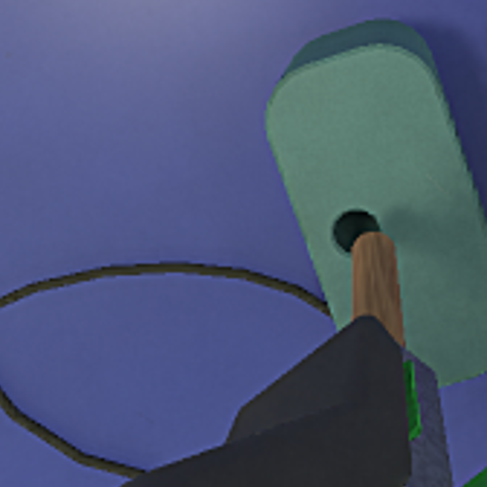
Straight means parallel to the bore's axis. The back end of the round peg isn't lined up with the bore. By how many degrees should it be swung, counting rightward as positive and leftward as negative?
-3°

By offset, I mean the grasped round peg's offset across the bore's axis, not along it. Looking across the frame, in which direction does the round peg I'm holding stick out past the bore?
To the right.

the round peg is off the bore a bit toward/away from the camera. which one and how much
toward, 2.8 mm

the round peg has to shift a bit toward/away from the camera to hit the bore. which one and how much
away, 2.8 mm
